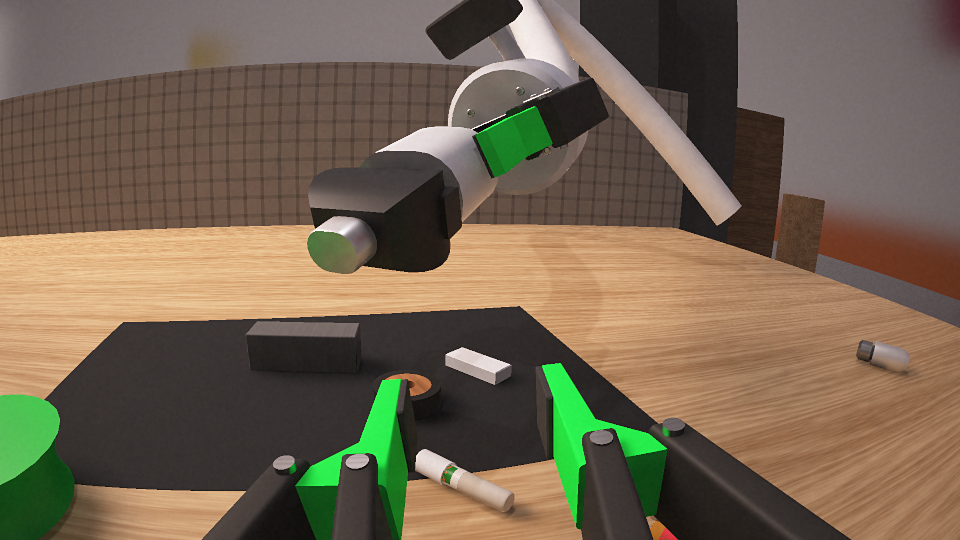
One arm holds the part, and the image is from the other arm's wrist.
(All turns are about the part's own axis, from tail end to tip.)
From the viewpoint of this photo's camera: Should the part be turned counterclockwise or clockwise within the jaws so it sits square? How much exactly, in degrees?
23° counterclockwise
